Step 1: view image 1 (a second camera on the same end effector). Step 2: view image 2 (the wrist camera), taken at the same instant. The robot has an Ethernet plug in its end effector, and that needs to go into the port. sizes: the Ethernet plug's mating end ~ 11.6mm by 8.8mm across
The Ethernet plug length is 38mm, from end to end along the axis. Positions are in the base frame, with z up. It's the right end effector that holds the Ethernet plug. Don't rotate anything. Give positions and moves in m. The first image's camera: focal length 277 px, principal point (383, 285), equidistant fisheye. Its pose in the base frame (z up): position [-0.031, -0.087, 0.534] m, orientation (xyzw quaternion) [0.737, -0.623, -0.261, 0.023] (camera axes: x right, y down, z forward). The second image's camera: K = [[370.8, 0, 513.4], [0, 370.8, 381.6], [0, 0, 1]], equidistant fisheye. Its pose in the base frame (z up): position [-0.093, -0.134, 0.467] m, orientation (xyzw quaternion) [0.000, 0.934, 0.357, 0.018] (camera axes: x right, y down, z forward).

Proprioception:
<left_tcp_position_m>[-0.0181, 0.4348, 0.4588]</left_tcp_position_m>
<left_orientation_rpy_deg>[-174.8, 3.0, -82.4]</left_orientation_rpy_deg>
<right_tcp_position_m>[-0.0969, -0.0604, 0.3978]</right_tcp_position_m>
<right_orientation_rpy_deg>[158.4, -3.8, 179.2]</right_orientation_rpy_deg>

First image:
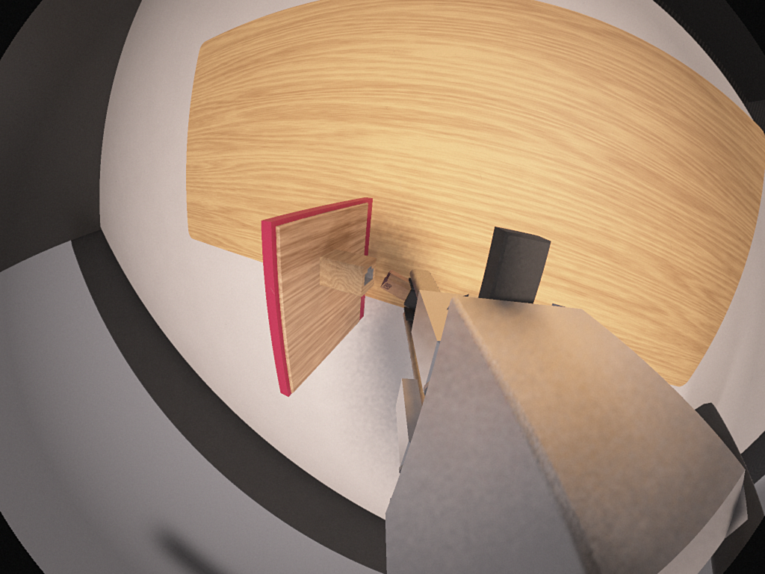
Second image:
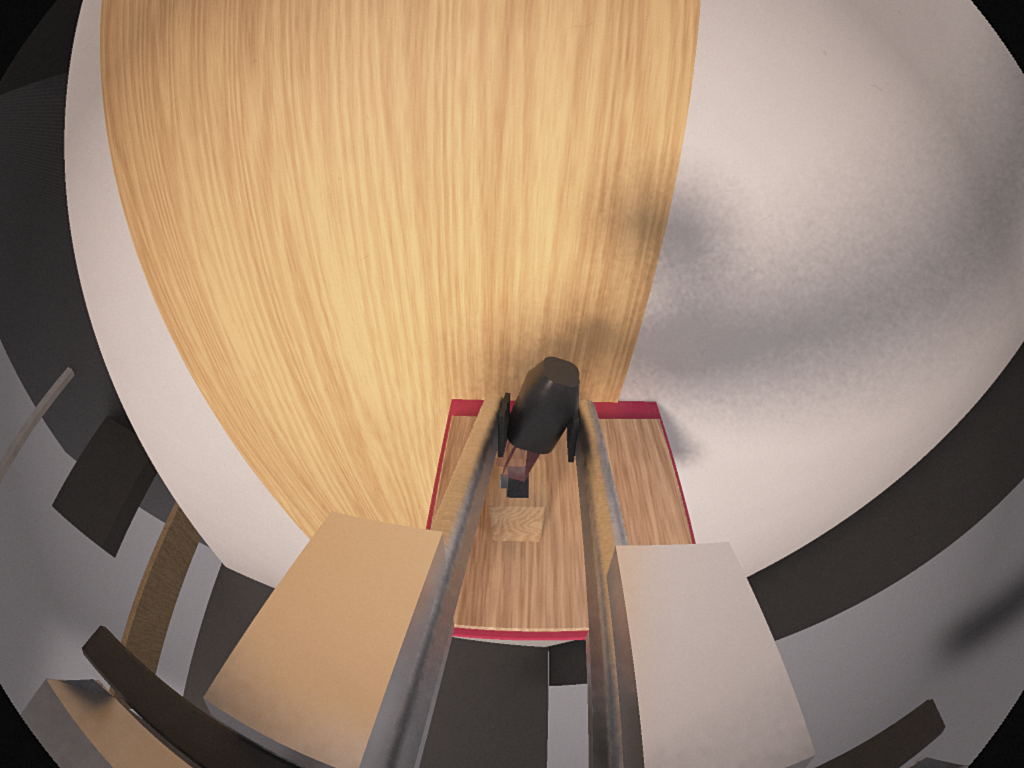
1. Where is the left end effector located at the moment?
[-0.0181, 0.4348, 0.4588]
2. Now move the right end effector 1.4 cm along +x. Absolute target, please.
[-0.0829, -0.0604, 0.3978]
